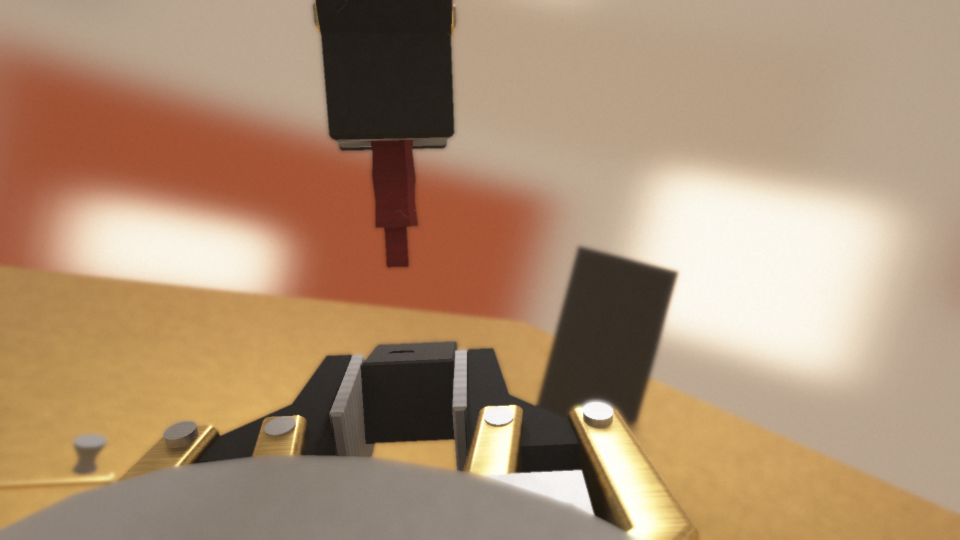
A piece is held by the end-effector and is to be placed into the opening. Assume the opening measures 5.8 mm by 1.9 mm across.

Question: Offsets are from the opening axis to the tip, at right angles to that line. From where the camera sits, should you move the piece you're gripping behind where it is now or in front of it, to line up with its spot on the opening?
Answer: Behind
